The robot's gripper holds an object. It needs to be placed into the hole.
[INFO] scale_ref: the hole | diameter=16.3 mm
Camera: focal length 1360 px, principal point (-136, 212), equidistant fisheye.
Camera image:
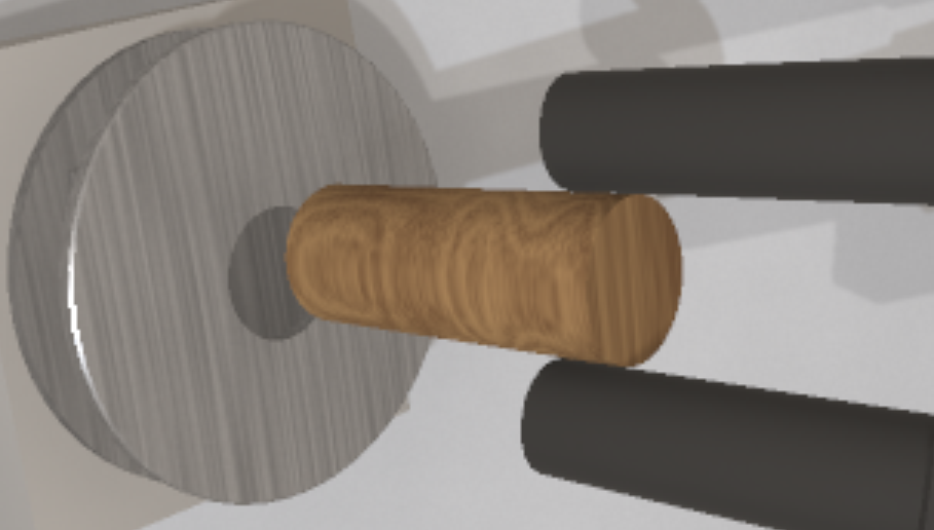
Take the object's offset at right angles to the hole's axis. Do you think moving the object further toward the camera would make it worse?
No
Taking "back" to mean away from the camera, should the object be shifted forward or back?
forward
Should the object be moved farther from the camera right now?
No
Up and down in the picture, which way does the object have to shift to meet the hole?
Down
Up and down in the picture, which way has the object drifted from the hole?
Up
